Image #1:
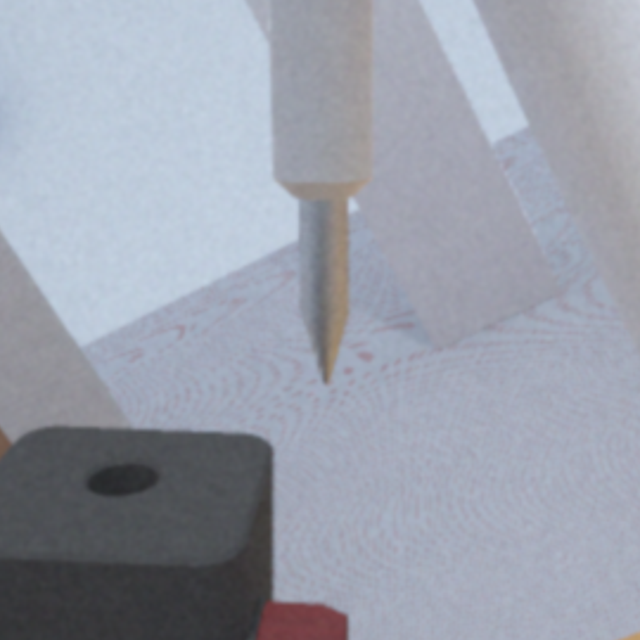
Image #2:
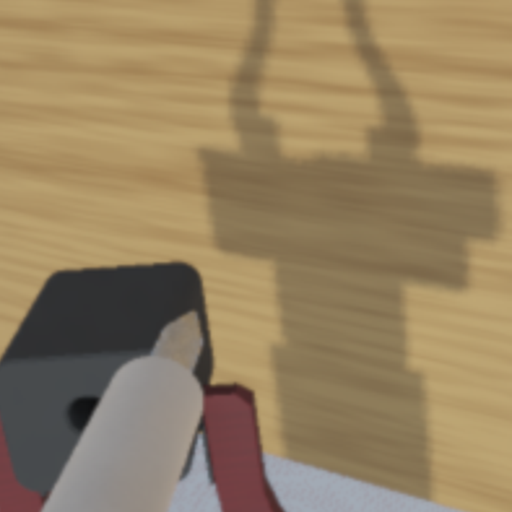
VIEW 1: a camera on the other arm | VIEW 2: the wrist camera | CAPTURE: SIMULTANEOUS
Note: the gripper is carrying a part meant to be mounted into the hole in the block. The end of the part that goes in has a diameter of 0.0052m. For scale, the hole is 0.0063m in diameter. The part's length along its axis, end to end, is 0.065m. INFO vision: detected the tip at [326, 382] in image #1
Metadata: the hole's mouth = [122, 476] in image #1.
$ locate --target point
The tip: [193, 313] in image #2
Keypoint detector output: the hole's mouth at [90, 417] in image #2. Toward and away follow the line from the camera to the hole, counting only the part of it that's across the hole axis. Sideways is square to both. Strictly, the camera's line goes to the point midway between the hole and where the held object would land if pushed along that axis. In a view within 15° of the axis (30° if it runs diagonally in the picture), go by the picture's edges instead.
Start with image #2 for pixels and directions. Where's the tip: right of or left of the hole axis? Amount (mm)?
8.5 mm right
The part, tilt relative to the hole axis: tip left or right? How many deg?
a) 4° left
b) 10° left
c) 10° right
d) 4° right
d
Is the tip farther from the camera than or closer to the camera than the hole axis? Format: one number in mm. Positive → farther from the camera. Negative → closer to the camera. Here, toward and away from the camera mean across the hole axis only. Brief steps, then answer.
Image #2: tip at [193, 313], hole at [90, 417]
Image #1: tip at [326, 382], hole at [122, 476]
Let g be the gap along the axis, d the offset away from image #2's camera, and s the offset to the right in image #2
s ≈ 8.5 mm
In image #2 it looks -16.4 mm out along the axis: 0.6 g + 0.8 d - 0.04 s = -16.4
In image #1 it looks 7.4 mm out along the axis: 0.88 g - 0.35 d - 0.33 s = 7.4
Solving: g = 2.8 mm, d = -22.2 mm
So: -22.2
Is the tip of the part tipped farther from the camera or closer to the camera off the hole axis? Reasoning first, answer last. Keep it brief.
If it were straight, the part would be seen about 30° from end-on
It's seen about 27° from end-on
Its rear end leans 30 - 27 = 3° closer to the camera, so its tip points farther from the camera
So: farther
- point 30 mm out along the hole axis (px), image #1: [107, 150]
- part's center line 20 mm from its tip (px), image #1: [323, 197]
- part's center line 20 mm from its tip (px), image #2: [160, 389]
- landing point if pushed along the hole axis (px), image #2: [196, 303]
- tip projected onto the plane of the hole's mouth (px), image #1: [326, 405]
